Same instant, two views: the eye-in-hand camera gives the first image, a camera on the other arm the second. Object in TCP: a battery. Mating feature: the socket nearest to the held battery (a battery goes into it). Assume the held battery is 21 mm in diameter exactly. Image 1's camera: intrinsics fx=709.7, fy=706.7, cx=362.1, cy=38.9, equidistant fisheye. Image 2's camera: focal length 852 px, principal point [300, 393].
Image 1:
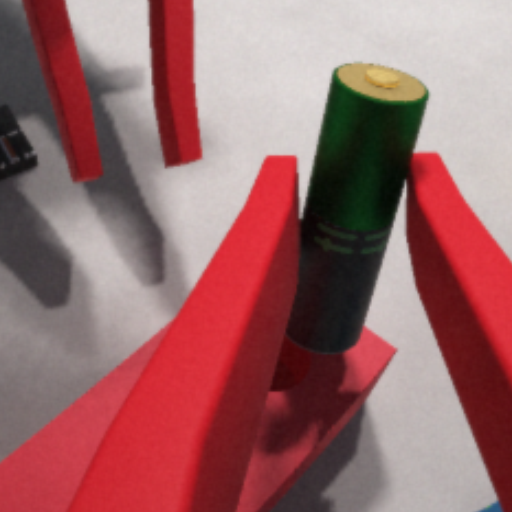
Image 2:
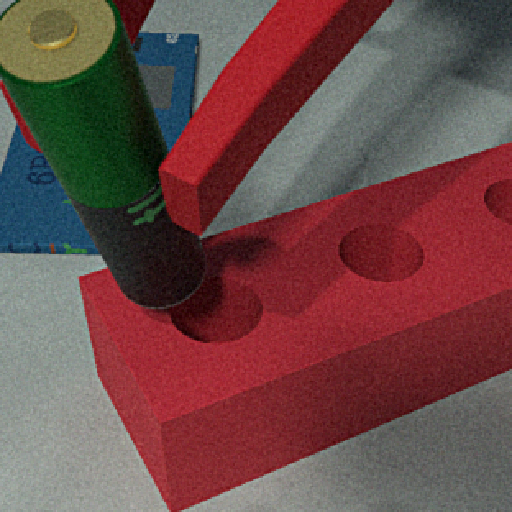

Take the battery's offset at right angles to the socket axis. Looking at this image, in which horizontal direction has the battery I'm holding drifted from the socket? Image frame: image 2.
To the left.

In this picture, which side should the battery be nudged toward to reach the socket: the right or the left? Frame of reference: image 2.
It should be nudged toward the right.

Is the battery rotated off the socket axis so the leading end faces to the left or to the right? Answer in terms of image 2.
right

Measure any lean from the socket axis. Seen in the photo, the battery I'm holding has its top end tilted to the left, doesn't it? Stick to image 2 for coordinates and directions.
Yes

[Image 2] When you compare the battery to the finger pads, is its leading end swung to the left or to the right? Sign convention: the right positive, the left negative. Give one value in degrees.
12

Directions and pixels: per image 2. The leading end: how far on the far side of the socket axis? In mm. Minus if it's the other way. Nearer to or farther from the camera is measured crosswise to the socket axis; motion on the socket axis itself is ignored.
2.6

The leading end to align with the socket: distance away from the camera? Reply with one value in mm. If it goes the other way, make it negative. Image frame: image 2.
-2.6

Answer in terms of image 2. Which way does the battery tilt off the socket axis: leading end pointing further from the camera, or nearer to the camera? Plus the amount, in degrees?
further, 16°

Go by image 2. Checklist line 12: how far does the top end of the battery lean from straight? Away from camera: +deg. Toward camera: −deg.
-16°
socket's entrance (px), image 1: [269, 354]
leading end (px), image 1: [320, 326]
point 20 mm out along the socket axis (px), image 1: [279, 319]
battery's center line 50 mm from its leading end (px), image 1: [361, 162]
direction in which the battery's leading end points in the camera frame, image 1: [-0.21, 0.93, 0.31]
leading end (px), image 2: [161, 268]
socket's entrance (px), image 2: [216, 309]
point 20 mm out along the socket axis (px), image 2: [213, 244]
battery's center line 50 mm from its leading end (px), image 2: [94, 121]
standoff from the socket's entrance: 11.3 mm
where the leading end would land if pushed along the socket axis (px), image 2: [165, 304]
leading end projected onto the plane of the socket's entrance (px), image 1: [313, 346]

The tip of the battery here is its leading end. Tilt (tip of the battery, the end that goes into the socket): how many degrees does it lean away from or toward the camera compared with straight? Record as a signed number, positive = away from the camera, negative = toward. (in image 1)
-18°

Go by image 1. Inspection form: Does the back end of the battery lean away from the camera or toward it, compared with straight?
The back end leans 18° away from the camera.
